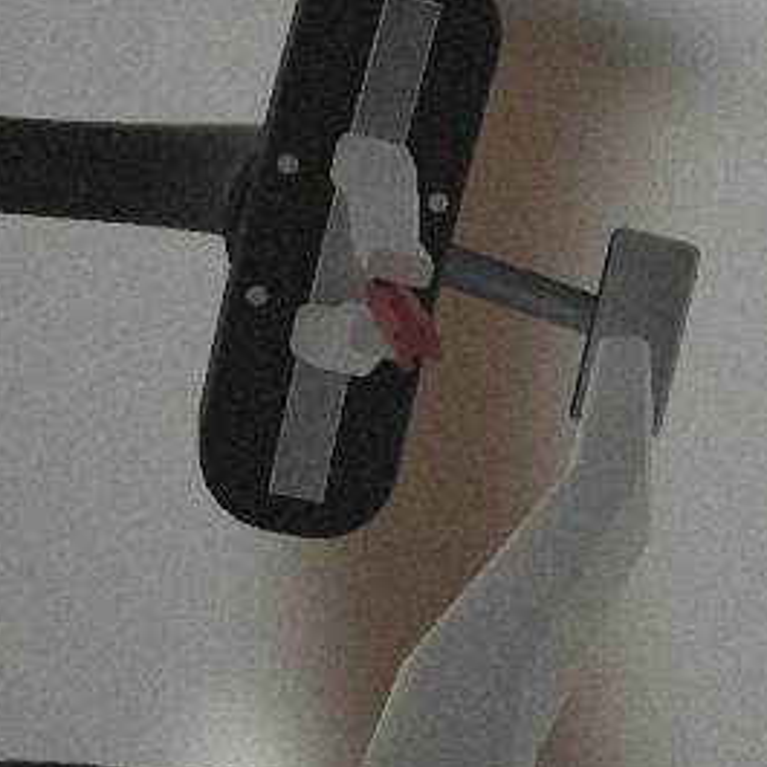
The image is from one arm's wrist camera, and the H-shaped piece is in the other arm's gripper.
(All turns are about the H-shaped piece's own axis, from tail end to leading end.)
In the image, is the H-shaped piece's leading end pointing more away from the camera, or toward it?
Toward

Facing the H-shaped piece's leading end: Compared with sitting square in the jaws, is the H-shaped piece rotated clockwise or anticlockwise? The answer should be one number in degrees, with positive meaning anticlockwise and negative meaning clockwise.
29

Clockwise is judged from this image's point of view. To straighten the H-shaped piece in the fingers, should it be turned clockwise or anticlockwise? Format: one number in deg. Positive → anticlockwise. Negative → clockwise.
-29

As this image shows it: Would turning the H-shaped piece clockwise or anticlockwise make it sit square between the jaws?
Clockwise

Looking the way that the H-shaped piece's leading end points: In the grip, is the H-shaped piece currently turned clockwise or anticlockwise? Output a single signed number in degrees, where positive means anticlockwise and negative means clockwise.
-29
